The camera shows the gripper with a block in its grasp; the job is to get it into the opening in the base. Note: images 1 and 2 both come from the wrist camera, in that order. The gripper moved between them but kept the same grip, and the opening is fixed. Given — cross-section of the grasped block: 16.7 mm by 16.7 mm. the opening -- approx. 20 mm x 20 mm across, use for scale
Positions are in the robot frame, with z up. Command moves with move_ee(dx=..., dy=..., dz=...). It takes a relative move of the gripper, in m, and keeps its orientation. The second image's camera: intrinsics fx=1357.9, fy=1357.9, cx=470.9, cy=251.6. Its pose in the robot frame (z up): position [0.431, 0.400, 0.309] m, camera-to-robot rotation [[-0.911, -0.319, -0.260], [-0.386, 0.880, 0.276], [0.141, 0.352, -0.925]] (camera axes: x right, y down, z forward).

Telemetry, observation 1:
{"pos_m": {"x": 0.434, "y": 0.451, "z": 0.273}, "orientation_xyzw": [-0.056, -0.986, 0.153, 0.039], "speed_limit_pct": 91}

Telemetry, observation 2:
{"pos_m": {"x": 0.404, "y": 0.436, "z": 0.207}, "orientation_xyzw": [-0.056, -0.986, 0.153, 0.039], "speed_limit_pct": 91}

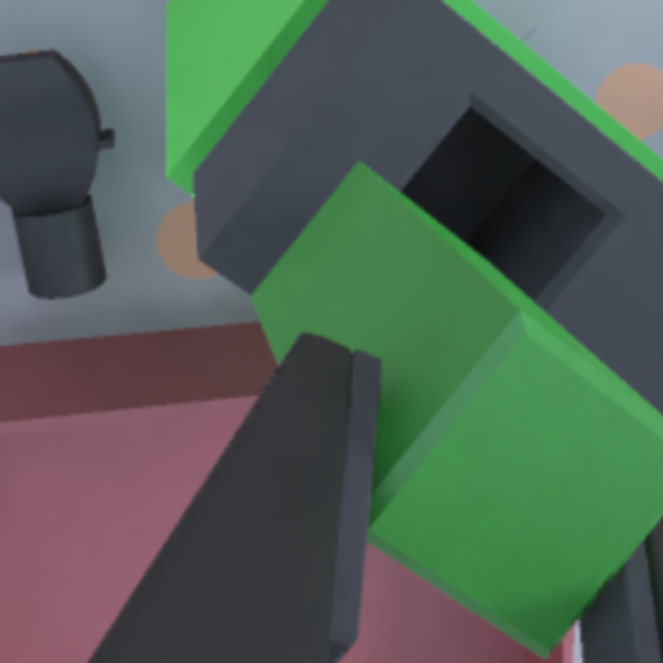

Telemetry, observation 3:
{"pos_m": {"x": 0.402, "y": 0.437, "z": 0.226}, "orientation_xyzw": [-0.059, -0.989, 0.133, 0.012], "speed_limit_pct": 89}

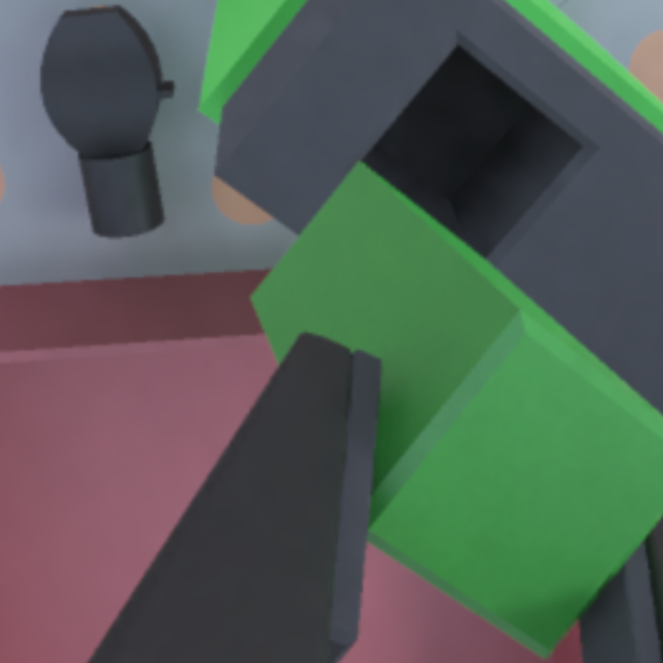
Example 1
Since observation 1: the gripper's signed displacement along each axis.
{"x": -0.032, "y": -0.014, "z": -0.047}
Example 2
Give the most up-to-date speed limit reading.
89%
